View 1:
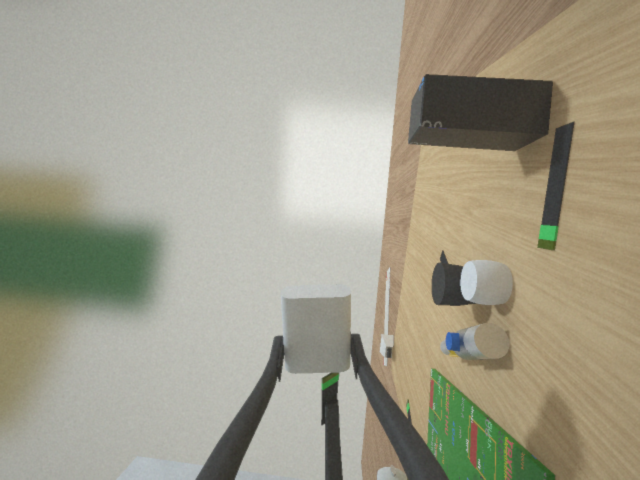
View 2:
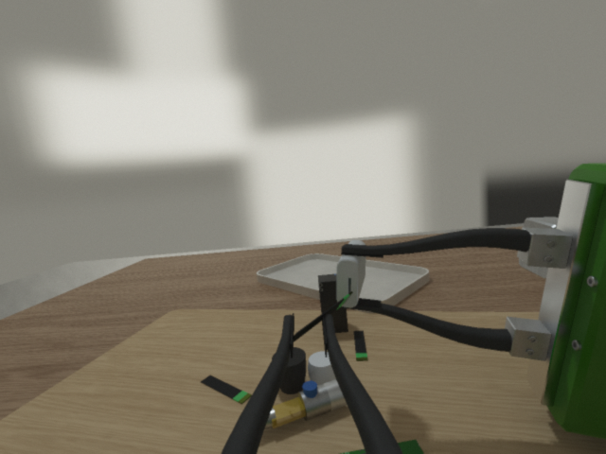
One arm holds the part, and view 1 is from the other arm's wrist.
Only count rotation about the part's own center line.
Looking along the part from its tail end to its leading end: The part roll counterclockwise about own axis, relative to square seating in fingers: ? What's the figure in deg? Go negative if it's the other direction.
-32
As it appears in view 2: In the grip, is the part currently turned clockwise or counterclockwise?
clockwise
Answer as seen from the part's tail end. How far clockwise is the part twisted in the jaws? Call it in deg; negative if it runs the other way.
32
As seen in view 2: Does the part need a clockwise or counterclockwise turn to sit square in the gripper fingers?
counterclockwise
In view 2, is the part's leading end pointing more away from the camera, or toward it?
away
